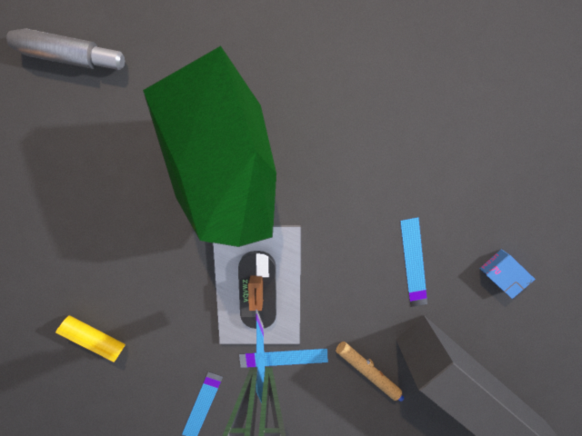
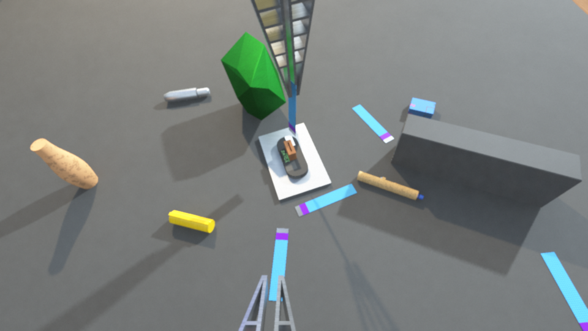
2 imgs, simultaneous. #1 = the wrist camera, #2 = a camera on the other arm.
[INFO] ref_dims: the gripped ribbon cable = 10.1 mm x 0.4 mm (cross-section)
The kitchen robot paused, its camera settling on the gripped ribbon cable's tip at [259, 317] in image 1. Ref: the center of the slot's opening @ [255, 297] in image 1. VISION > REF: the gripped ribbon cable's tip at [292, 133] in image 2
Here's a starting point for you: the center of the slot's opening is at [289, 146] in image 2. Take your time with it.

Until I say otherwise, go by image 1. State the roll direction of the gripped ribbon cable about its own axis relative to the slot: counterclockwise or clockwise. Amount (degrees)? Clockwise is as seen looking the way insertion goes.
17.1 deg counterclockwise
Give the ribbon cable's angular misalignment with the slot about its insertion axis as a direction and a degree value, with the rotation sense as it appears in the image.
anticlockwise 17.1 deg
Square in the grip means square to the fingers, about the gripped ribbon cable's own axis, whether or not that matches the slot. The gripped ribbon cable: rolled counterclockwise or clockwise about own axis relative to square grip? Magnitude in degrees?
17.1 deg counterclockwise
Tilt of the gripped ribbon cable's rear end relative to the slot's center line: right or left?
right
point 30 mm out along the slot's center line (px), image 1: [249, 328]
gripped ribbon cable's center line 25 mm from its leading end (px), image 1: [260, 348]
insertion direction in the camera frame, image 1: [0.00, -0.30, 0.95]
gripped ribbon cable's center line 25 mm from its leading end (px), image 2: [292, 112]
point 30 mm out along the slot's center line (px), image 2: [286, 125]
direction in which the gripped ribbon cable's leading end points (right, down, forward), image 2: [0.00, 0.56, 0.83]
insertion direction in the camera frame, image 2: [0.08, 0.54, 0.84]
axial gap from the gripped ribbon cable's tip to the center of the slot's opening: 19.4 mm
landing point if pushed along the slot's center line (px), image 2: [293, 146]
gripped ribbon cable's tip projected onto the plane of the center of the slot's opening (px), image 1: [262, 298]
